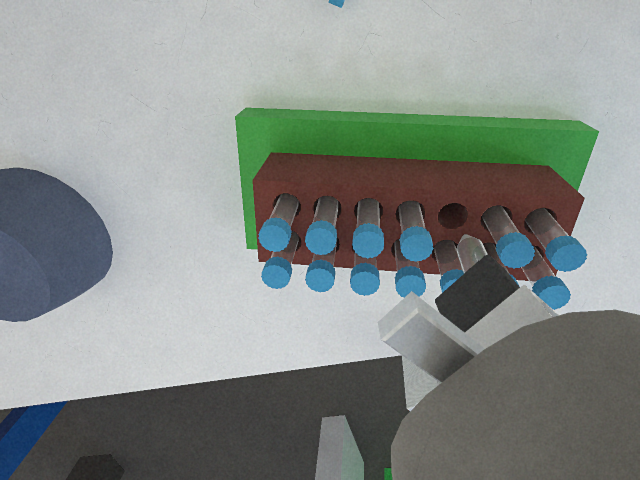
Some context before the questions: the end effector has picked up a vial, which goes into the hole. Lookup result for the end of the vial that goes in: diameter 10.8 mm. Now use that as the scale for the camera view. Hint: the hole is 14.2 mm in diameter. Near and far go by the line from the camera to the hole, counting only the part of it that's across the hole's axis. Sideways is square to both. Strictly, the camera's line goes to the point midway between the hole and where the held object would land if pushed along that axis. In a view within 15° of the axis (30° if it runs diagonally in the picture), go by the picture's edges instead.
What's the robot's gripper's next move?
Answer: Move the vial 1.7 mm left. Then slide it straight in.
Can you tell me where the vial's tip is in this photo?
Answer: [465, 237]
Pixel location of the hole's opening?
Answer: [452, 216]
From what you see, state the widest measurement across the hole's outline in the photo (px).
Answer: 30 px
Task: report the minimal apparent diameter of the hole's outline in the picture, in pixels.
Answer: 25 px
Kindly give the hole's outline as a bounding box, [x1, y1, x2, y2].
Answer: [438, 203, 467, 229]
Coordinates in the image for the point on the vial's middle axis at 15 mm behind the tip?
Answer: [472, 255]
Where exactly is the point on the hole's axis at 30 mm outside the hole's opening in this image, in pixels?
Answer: [465, 247]
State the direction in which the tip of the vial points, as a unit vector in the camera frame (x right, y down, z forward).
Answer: [0.11, -0.51, 0.85]
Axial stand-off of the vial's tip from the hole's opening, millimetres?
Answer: 22.2 mm
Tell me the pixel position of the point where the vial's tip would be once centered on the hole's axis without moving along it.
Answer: [461, 238]
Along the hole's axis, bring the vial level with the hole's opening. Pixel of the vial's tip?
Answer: [456, 214]
